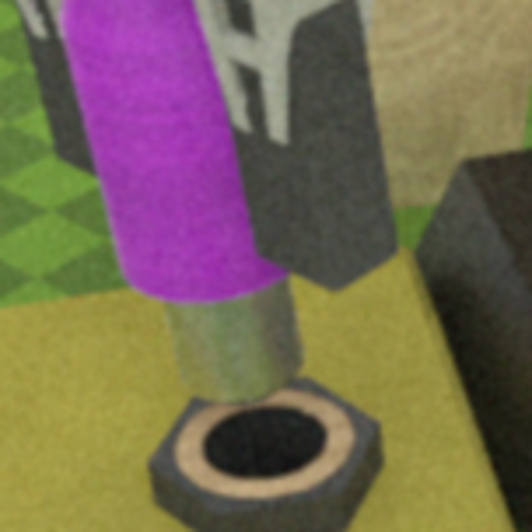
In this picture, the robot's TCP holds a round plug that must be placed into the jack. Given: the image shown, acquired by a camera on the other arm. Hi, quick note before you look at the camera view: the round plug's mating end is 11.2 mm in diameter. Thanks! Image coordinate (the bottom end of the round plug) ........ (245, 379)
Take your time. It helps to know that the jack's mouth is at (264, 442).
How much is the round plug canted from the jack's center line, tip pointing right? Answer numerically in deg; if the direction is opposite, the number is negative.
+4

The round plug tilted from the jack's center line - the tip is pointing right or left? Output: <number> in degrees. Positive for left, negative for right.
-4
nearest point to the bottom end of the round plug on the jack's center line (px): (257, 386)
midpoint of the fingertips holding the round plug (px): (221, 205)
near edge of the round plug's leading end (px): (249, 404)
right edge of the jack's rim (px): (328, 433)
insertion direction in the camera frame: [0.02, 0.80, 0.61]
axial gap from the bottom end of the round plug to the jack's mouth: 6 mm
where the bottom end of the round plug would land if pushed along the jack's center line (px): (253, 435)
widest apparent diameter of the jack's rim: 129 px
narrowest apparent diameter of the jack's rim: 76 px

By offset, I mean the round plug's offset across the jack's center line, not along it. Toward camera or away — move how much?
1 mm toward the camera.

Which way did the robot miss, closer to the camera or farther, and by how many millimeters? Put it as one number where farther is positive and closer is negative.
+1 mm
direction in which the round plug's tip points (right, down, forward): [0.08, 0.79, 0.61]
